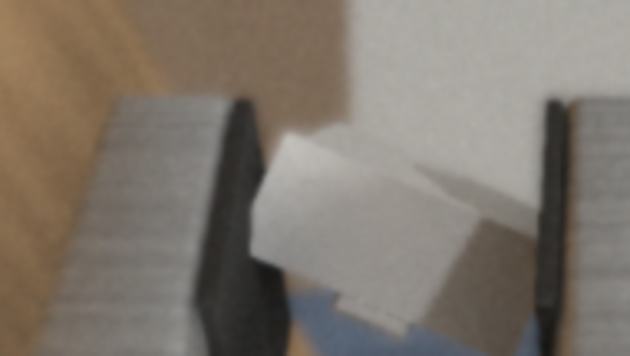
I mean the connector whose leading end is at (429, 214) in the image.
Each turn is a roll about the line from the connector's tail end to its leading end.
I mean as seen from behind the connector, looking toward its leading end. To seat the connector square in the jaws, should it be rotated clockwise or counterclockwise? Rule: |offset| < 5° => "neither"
Counterclockwise
